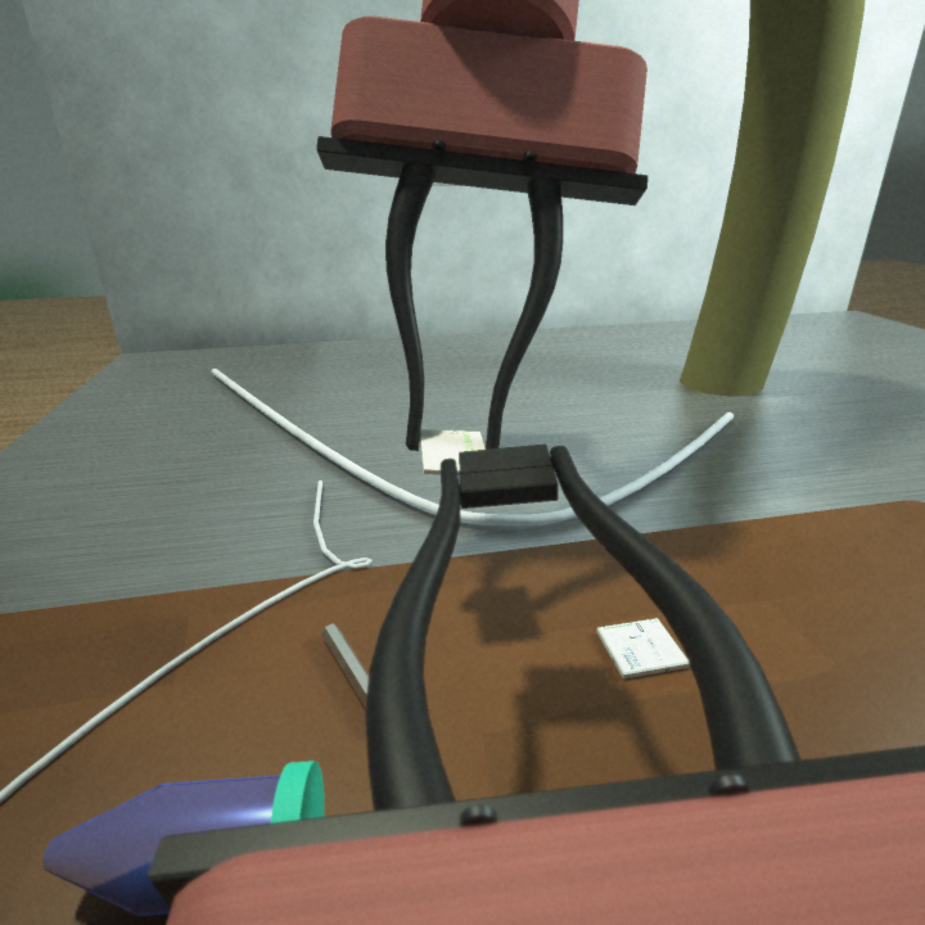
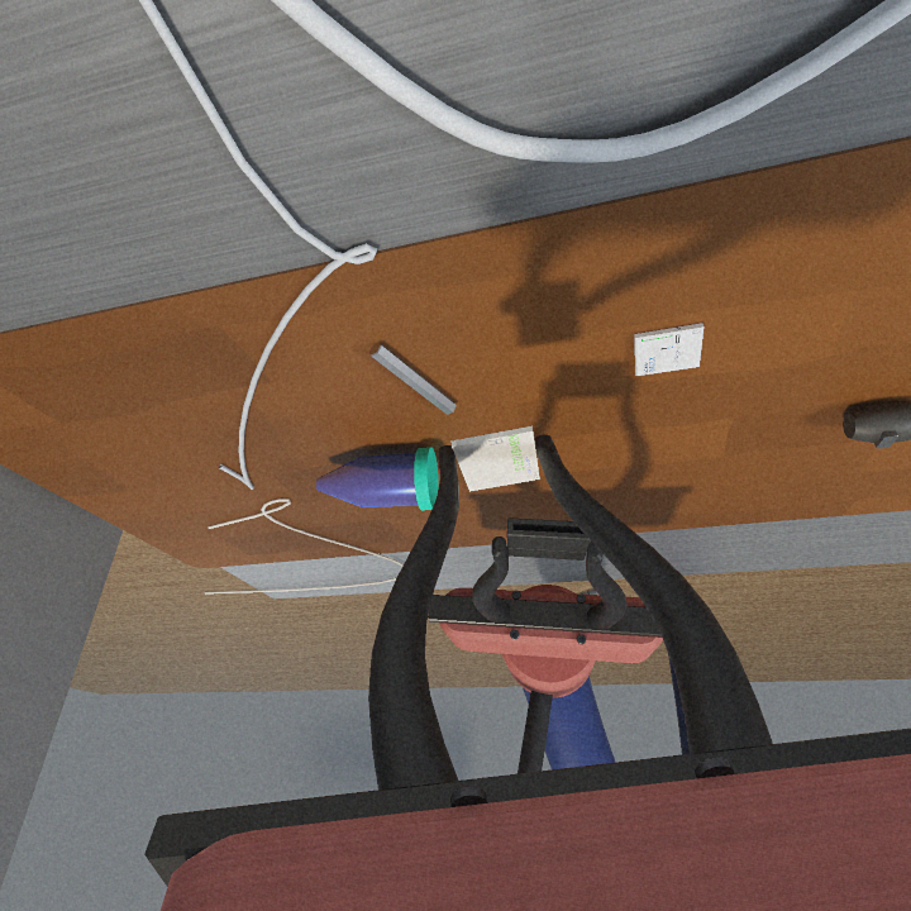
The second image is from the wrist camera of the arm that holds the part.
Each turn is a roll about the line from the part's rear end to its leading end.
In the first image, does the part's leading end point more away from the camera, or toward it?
Toward
